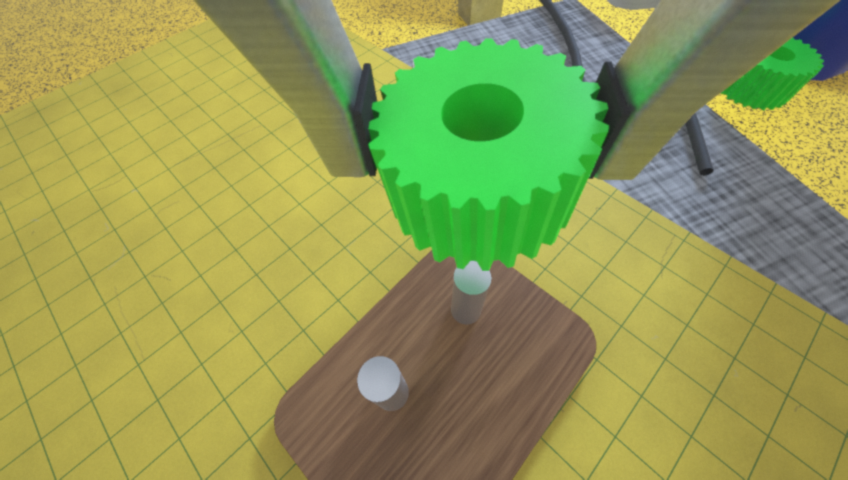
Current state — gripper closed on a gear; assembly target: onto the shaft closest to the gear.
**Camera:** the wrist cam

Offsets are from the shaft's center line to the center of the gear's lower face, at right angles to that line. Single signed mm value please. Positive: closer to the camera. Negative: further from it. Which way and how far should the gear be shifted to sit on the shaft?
2.0

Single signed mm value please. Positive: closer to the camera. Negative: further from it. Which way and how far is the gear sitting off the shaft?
-2.0

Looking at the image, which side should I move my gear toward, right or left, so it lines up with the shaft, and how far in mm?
Right, 2.3 mm

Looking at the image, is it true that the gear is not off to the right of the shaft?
Yes

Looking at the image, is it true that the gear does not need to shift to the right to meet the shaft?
No

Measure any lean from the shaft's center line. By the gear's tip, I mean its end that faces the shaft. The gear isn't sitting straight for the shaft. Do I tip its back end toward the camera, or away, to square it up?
Away

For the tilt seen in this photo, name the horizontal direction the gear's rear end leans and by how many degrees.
Left, 4.4°

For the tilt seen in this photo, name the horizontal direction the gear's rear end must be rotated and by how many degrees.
Right, 4.4°

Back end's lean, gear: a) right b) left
b
